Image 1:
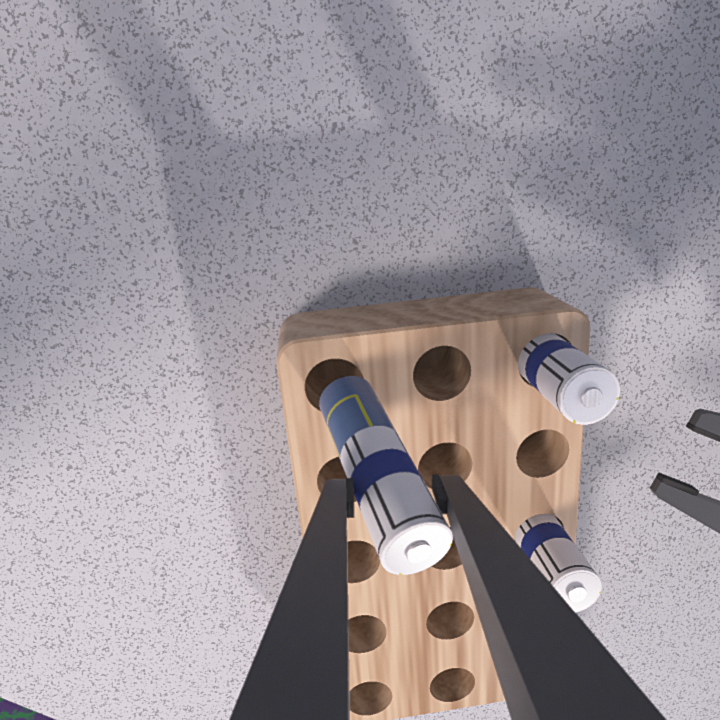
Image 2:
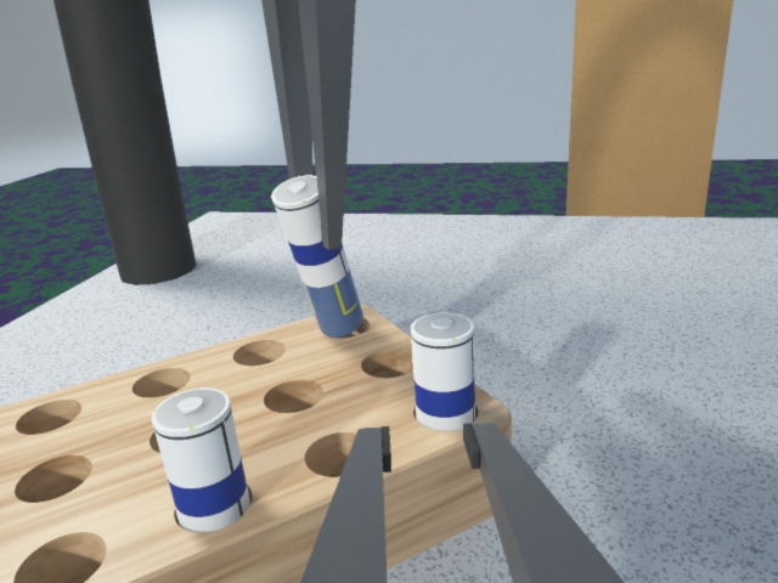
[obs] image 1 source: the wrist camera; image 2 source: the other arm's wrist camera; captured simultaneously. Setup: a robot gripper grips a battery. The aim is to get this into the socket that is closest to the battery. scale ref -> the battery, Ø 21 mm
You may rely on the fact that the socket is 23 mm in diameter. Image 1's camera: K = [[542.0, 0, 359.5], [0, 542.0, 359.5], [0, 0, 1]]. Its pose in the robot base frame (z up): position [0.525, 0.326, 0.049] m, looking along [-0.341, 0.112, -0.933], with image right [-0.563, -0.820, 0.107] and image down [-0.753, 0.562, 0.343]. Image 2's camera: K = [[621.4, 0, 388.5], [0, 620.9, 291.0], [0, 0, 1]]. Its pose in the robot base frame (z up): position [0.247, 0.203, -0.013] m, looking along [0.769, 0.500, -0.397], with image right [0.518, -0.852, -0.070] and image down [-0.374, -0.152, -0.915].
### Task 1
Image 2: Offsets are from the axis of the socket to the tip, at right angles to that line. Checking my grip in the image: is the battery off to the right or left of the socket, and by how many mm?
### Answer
Left, 2 mm
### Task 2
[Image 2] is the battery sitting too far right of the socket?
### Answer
no
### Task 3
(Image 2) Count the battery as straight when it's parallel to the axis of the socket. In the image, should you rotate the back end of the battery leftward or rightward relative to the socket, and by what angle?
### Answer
Rightward, 9°
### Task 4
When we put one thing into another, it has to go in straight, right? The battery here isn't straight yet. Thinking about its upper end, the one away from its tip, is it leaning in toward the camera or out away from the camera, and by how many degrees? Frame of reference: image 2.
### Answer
In toward the camera, 15 degrees.
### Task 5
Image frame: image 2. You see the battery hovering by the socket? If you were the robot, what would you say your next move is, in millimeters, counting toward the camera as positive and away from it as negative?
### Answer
-5 mm
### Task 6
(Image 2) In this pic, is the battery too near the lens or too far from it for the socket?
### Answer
Too near
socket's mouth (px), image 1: [334, 386]
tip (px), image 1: [346, 398]
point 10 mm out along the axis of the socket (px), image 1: [336, 397]
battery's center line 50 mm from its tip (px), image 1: [392, 496]
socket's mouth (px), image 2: [345, 326]
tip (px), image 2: [341, 321]
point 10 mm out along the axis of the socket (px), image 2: [343, 307]
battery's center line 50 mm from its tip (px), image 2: [311, 231]
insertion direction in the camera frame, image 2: [0.07, 0.91, 0.40]
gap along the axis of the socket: 5 mm
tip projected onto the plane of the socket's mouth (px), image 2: [342, 331]
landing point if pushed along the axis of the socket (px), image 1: [345, 393]
